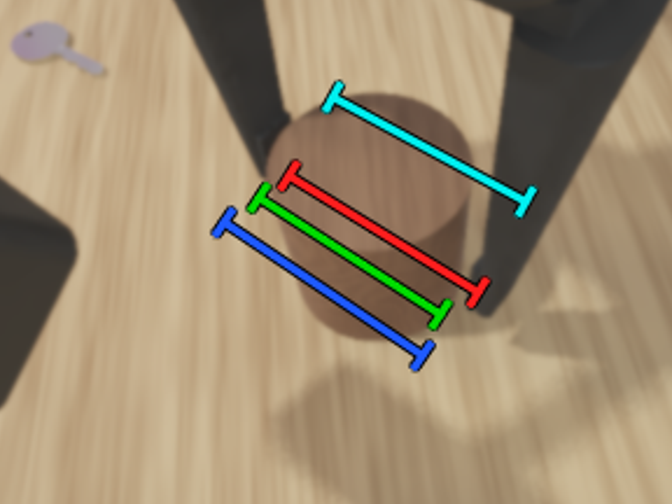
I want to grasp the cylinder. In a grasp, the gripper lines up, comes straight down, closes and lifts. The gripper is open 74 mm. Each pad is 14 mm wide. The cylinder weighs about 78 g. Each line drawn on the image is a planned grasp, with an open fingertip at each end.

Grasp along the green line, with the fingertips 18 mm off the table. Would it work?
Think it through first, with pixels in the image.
Open fingertips: (259, 197) and (440, 314)
Way in: clear.
The fingers overlap it by 34 mm from their tips.
Width at the pads: 54 mm
Once gripped, the pads press on it about 10° from head-on.
Weight: about 78 g
Center of mass: (375, 222), 11 mm horizontally from the middle of where it's gripped
The pads can hold that.
Answer: Yes.
